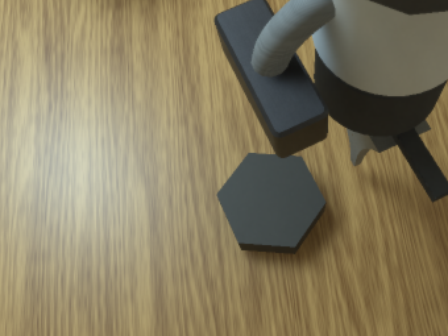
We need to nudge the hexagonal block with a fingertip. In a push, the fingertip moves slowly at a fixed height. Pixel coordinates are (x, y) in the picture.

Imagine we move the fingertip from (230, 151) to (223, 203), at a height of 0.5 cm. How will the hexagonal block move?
It slides, and turns counterclockwise by about 15° (seen from above).
